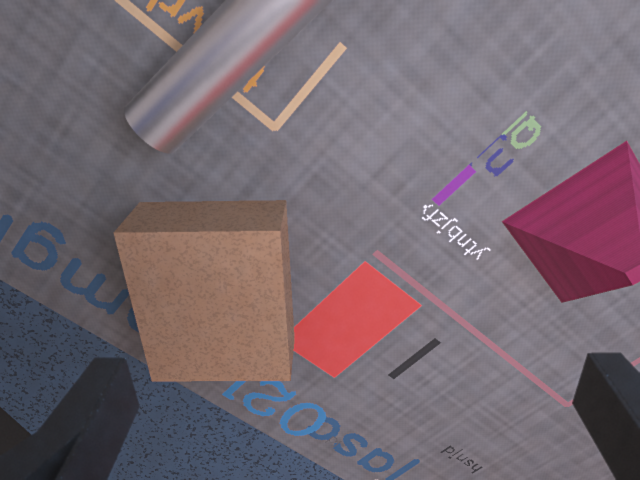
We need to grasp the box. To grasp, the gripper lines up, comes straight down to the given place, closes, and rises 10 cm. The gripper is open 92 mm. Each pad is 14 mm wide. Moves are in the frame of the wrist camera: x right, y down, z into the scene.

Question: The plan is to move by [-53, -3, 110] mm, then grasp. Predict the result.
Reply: It's held firmly, and lifts cleanly.

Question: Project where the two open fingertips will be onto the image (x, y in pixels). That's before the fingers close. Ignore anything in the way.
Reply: [110, 300] and [319, 297]

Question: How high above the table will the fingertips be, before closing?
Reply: 19 mm

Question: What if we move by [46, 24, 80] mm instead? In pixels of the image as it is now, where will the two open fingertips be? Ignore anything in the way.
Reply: [337, 383] and [586, 381]

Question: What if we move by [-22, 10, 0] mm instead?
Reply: [27, 430] and [470, 428]

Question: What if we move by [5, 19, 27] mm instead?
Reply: [192, 423] and [542, 421]

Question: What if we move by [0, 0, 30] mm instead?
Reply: [175, 350] and [518, 346]

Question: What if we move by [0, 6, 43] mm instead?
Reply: [189, 358] and [499, 355]

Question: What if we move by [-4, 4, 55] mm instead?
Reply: [187, 345] and [473, 342]
